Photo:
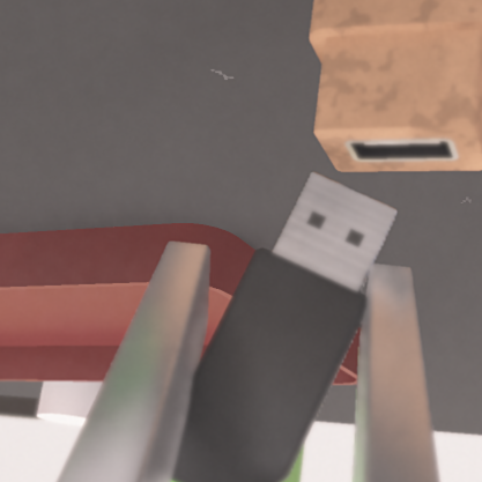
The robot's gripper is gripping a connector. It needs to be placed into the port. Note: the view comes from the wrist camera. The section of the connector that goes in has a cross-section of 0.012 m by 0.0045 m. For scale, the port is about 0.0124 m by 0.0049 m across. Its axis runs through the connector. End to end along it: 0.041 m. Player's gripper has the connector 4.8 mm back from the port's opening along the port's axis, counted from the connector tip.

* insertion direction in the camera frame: [0.10, -0.94, 0.33]
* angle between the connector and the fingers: 46 degrees
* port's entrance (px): (401, 150)
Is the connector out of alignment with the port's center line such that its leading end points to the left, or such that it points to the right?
right
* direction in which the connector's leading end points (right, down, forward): [0.42, -0.88, 0.21]
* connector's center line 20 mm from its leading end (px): (286, 335)
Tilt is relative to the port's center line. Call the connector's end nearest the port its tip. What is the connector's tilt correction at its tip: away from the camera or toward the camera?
The tip needs 6° away from the camera.
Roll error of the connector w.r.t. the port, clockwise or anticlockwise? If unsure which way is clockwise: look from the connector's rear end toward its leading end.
clockwise
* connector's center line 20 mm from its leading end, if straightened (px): (338, 346)
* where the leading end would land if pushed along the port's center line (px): (357, 160)
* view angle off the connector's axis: 75 degrees
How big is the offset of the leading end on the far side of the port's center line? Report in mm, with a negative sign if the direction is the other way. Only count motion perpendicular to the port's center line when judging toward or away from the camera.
4.3
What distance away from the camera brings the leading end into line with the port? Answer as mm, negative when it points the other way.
-4.3
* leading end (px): (354, 194)
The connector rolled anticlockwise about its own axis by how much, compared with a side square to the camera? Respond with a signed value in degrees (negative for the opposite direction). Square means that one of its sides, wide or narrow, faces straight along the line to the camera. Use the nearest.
5
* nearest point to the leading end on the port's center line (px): (398, 185)
